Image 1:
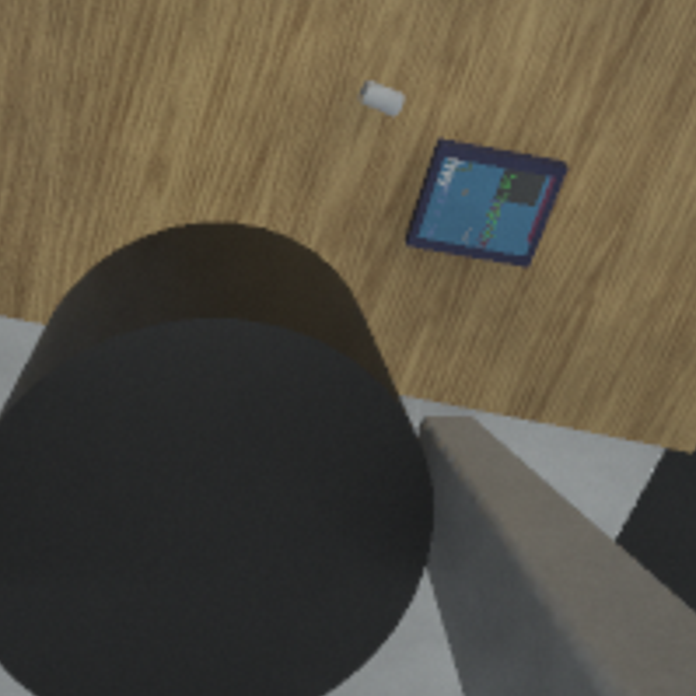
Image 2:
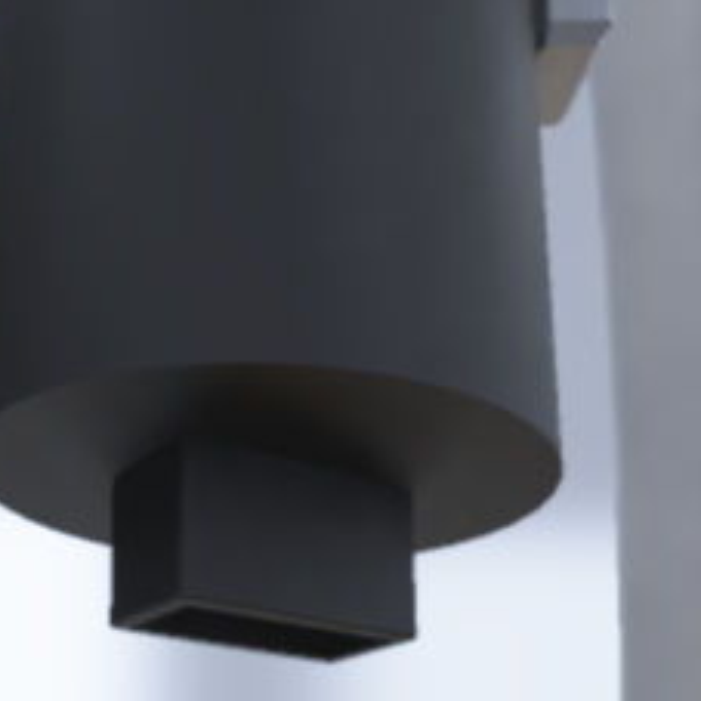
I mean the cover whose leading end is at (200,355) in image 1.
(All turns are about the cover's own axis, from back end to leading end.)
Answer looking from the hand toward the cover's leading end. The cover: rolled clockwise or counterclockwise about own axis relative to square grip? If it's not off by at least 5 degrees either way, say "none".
counterclockwise
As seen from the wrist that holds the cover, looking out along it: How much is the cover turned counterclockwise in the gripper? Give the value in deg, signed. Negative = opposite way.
31.3
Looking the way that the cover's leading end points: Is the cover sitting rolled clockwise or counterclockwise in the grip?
counterclockwise
